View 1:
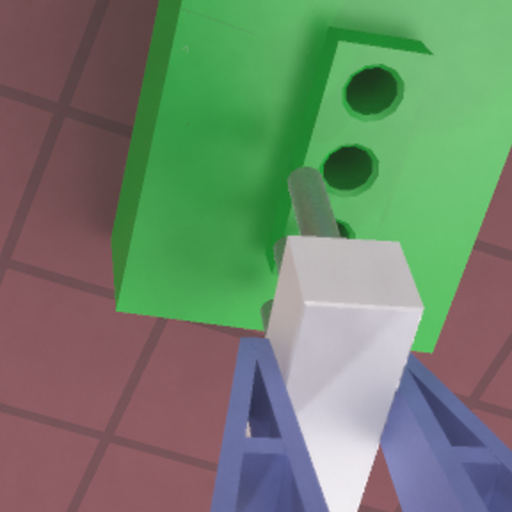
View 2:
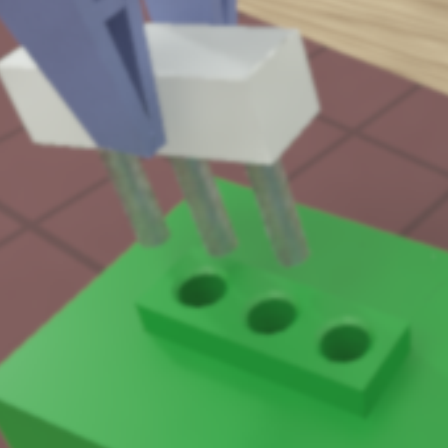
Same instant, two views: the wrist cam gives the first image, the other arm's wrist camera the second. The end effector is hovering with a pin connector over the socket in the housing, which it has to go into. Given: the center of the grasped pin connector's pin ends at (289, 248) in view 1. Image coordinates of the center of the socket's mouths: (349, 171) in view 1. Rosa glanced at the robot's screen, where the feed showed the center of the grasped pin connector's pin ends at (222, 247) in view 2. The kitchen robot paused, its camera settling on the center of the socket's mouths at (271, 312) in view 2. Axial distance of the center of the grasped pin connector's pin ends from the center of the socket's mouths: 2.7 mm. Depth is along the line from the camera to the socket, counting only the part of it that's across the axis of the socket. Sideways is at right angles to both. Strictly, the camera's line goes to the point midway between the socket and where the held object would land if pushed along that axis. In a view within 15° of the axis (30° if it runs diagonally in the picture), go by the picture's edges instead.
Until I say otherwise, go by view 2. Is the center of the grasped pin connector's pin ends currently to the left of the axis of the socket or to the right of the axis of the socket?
Left

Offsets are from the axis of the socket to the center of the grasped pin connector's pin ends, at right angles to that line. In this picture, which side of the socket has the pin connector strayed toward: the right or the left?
It has strayed toward the left.

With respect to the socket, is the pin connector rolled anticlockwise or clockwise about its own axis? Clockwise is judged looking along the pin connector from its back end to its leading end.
Anticlockwise

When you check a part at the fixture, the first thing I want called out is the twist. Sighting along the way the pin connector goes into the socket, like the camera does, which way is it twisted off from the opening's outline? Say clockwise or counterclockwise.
counterclockwise

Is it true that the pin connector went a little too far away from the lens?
Yes

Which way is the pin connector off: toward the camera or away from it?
Away from the camera, 12.8 mm.

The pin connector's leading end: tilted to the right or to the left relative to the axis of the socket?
Right

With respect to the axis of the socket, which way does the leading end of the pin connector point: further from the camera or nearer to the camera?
Nearer

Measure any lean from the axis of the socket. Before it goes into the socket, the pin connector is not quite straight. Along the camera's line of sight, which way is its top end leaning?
Away from the camera

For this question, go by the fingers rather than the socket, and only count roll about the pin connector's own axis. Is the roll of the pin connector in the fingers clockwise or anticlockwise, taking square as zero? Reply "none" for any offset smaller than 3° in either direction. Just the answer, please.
none
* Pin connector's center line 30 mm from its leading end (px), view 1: (326, 406)
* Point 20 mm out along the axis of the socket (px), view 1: (388, 242)
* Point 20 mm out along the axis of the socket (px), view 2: (248, 203)
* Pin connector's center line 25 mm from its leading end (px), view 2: (165, 99)
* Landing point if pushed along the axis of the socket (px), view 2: (225, 260)
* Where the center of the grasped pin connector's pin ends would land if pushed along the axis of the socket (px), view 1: (286, 239)
